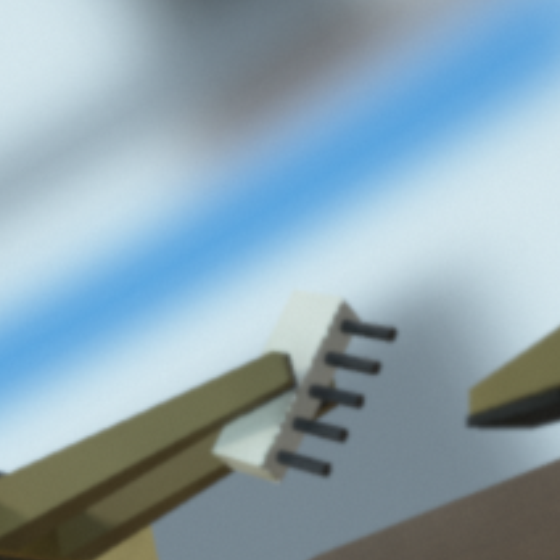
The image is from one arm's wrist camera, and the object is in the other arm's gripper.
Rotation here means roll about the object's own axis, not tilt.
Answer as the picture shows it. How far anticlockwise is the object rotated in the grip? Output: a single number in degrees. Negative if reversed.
-16
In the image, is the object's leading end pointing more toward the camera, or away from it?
Toward
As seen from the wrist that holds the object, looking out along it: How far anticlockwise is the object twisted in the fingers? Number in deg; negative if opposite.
16
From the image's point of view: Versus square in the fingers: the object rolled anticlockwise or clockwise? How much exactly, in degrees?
16° clockwise
